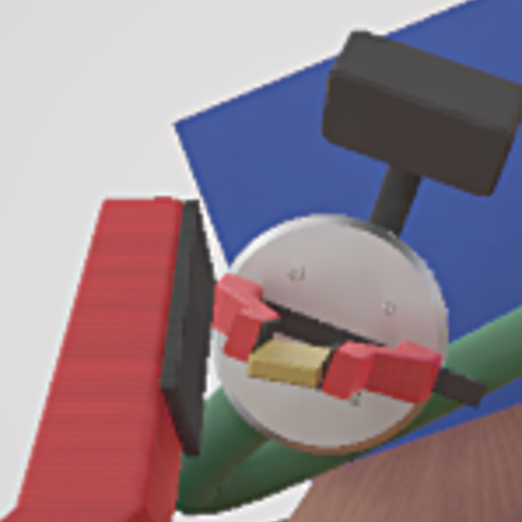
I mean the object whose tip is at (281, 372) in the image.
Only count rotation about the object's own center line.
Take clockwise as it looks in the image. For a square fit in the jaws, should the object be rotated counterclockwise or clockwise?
clockwise

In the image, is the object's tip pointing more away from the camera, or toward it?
toward
